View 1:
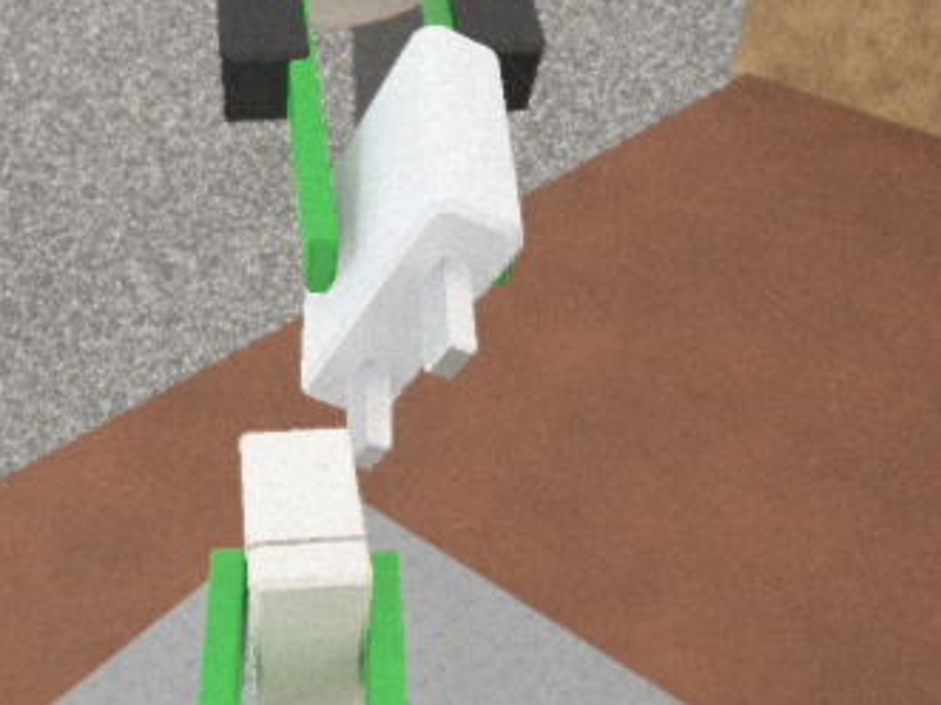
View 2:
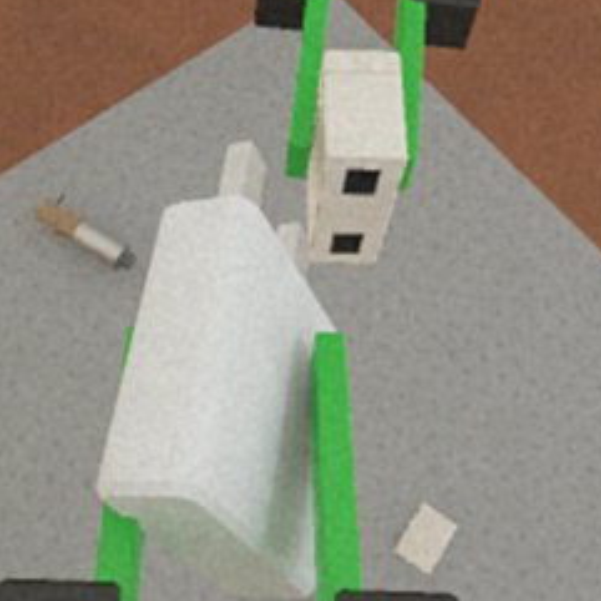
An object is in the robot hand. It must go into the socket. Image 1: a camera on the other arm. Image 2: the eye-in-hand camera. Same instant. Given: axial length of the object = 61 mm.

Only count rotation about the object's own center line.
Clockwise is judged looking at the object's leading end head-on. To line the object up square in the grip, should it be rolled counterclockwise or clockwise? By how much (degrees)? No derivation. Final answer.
Counterclockwise, 24°
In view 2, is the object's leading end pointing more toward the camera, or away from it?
Away
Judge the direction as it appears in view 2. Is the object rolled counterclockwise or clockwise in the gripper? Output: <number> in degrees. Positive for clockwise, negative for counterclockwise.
-24
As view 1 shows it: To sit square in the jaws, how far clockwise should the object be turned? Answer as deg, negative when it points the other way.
-24
